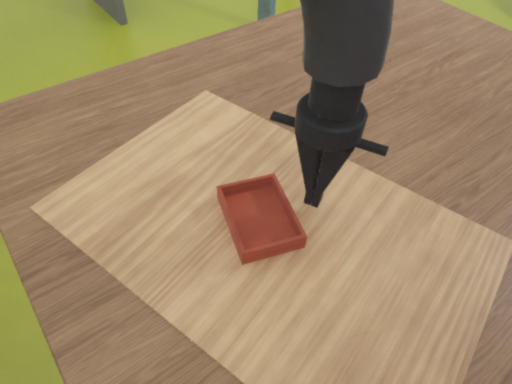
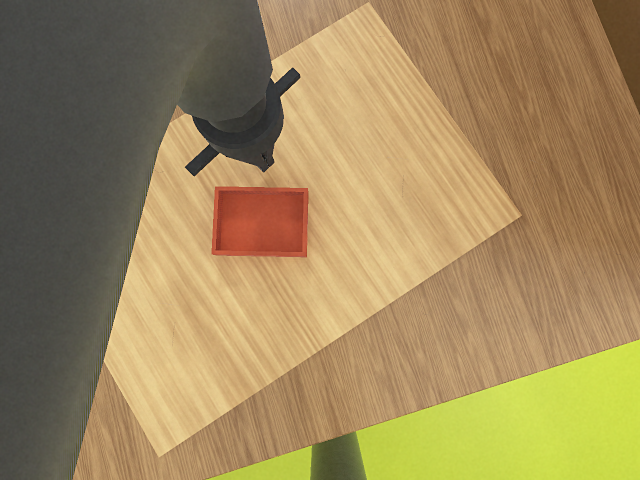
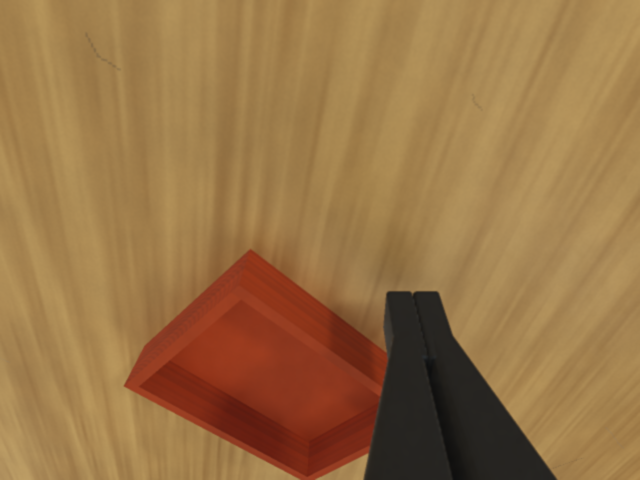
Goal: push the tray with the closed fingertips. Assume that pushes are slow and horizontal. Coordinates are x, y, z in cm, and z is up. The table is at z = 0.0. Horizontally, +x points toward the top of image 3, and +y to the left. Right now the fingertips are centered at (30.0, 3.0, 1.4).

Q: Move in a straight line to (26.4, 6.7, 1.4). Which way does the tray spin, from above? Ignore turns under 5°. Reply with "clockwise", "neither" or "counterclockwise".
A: neither
